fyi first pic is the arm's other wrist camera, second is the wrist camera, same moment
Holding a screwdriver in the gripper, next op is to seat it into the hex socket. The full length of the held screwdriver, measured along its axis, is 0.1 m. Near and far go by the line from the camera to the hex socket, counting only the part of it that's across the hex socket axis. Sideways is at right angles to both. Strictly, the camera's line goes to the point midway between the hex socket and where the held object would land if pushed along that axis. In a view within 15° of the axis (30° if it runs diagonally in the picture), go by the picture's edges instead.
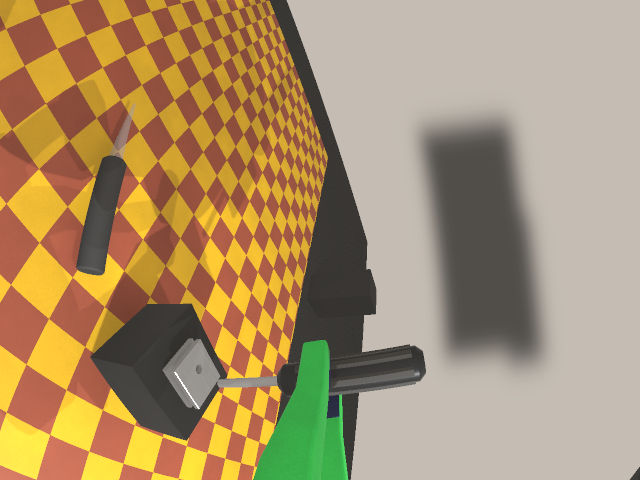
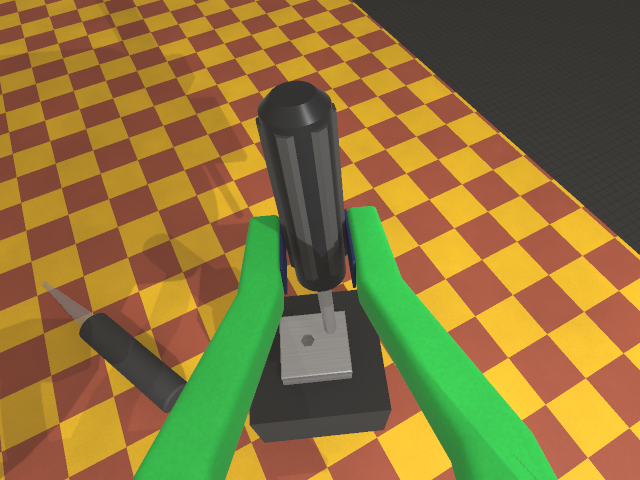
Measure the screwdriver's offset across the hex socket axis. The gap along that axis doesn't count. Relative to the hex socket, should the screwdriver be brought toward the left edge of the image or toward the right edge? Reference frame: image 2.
It should be brought toward the left edge.

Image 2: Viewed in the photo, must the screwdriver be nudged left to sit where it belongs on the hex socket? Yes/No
Yes

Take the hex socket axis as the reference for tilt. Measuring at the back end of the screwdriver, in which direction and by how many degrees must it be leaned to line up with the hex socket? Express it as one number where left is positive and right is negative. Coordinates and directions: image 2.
-2°

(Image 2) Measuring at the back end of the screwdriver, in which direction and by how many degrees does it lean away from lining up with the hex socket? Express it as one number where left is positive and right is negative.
+2°

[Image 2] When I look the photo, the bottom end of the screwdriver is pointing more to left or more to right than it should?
right

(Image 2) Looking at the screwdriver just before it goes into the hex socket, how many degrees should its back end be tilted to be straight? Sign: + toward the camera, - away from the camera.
+7°

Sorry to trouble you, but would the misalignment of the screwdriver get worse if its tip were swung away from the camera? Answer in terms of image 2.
No
